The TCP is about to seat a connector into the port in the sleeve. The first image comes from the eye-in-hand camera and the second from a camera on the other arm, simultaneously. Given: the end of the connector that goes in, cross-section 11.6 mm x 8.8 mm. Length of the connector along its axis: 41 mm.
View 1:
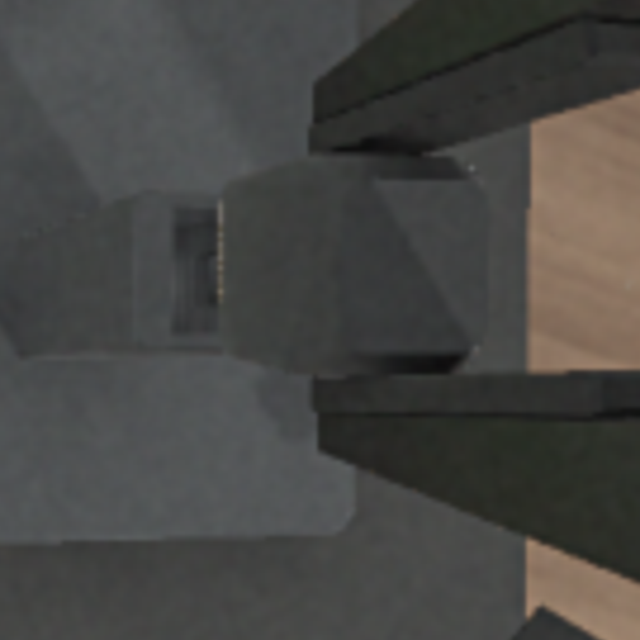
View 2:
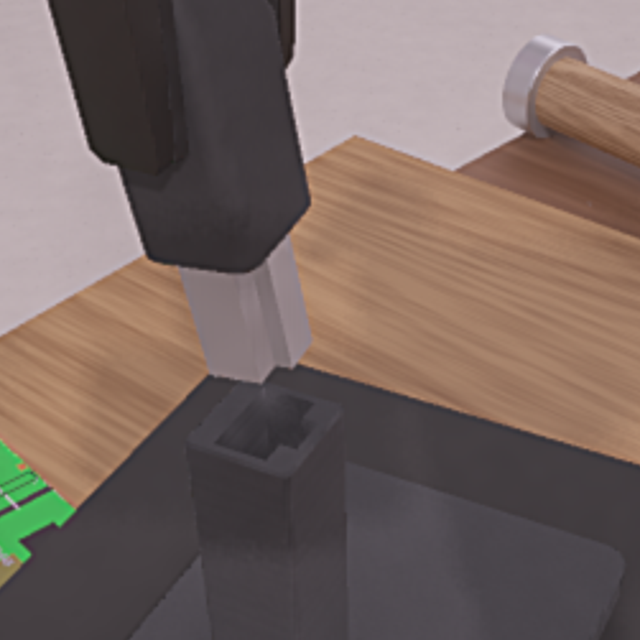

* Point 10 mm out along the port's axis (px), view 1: x=245, y=263
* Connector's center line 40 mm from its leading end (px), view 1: x=408, y=266
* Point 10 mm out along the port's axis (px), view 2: x=259, y=354
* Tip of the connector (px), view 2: x=260, y=349
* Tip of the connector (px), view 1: x=254, y=268
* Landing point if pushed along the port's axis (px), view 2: x=266, y=426
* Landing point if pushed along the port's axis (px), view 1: x=211, y=277
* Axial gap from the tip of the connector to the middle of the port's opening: 11.1 mm
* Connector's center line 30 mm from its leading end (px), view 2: x=194, y=93
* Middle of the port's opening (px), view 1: x=206, y=271
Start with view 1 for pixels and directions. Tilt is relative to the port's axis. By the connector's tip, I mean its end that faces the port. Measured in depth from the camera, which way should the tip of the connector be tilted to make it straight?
Toward the camera
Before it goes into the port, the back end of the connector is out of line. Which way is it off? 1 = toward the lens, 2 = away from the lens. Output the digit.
1
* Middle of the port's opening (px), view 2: x=265, y=422
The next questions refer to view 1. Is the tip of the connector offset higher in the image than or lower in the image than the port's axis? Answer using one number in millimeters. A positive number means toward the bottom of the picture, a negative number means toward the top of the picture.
+0.6
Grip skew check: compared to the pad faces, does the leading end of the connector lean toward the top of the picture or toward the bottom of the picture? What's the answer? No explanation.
Up
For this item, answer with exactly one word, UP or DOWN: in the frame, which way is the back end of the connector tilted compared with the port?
DOWN
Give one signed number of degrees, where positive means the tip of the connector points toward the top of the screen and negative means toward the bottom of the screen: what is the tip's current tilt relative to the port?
3
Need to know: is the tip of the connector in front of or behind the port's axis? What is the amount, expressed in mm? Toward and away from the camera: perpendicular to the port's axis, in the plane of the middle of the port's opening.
Behind, 0.3 mm
